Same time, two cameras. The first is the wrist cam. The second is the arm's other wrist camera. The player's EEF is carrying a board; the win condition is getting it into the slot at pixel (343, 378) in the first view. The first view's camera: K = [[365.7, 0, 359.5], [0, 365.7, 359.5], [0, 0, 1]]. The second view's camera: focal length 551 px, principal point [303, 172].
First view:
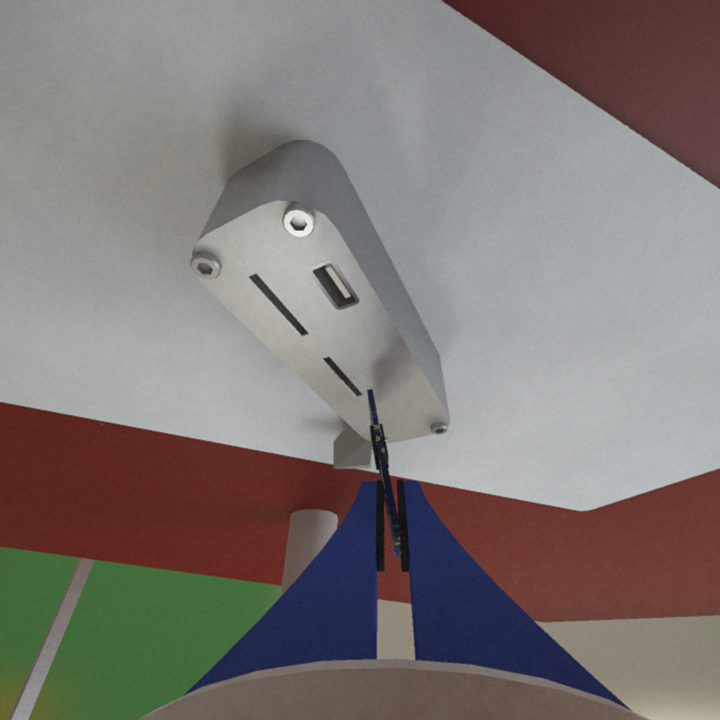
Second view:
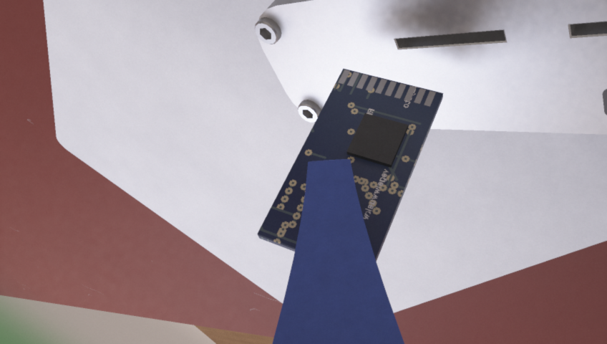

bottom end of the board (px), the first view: [371, 409]
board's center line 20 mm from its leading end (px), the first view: [382, 468]
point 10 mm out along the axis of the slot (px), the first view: [342, 406]
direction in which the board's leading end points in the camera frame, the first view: [-0.13, -0.73, 0.68]
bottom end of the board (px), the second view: [392, 82]
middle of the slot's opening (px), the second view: [447, 40]
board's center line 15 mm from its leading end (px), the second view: [364, 141]
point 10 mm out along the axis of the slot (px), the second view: [427, 73]
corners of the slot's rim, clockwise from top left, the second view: [395, 39], [503, 30], [505, 41], [398, 48]
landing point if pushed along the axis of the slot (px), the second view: [404, 62]
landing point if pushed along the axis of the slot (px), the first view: [371, 392]

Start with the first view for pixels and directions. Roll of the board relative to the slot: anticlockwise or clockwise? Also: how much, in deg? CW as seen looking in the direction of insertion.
22° clockwise

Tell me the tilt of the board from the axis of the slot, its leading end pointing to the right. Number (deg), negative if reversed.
-8

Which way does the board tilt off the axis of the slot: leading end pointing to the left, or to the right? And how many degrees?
8° left

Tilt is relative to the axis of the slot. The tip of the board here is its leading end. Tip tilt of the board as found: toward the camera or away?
As found, the tip is tilted 4° away from the camera.

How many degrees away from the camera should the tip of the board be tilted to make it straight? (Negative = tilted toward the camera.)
-4°

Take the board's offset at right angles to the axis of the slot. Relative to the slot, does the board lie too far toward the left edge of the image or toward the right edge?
It lies too far toward the right edge.

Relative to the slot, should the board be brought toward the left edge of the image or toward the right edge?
It should be brought toward the left edge.

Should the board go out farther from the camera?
No
